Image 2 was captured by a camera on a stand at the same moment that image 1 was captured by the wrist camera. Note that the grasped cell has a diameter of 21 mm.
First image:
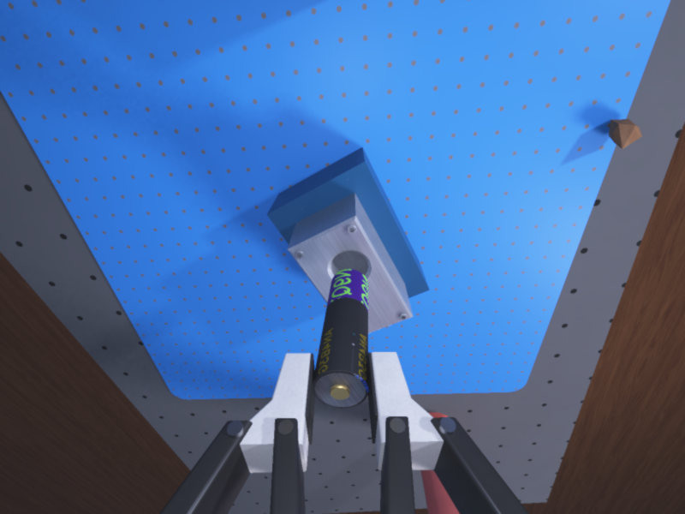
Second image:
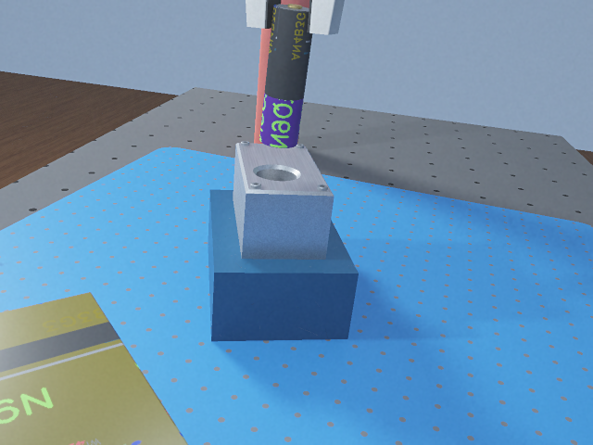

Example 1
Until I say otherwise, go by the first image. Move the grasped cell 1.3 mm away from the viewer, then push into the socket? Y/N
No. Swing the grasped cell's back end 3° to the right and 2° away from the viewer, pivoting on its tip. Then make that move, and guide it straight in.
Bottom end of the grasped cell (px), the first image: [349, 284]
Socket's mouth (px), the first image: [349, 268]
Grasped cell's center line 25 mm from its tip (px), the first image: [347, 312]
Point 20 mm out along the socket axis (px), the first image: [349, 288]
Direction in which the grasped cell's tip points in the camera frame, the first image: [0.07, -0.48, 0.87]
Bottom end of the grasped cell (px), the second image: [278, 141]
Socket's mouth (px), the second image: [276, 172]
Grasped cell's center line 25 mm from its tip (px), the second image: [283, 97]
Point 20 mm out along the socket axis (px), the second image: [279, 138]
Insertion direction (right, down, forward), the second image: [-0.10, 0.91, 0.41]
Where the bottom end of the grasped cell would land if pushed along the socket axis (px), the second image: [275, 173]
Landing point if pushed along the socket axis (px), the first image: [349, 267]
